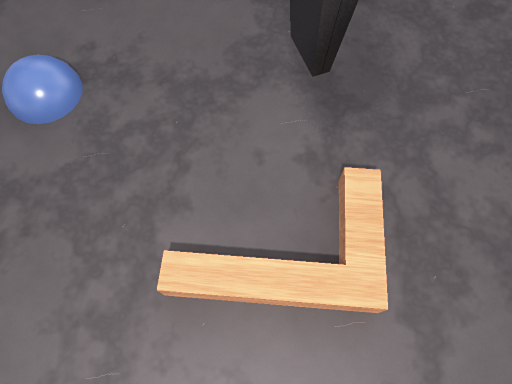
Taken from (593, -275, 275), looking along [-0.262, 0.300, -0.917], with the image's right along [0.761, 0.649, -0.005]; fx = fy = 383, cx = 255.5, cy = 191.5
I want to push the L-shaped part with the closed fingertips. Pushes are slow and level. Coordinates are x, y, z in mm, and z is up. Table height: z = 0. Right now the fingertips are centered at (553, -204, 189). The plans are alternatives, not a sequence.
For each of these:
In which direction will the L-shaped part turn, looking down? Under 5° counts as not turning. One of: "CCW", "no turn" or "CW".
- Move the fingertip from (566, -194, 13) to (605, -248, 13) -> no turn
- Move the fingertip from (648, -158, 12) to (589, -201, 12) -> no turn
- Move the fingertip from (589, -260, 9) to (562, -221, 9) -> CW
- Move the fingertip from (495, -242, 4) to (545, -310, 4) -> CCW
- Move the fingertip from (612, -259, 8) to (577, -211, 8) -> no turn
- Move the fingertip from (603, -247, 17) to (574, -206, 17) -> no turn
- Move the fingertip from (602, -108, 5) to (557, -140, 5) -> CCW
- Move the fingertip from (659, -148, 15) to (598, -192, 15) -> no turn
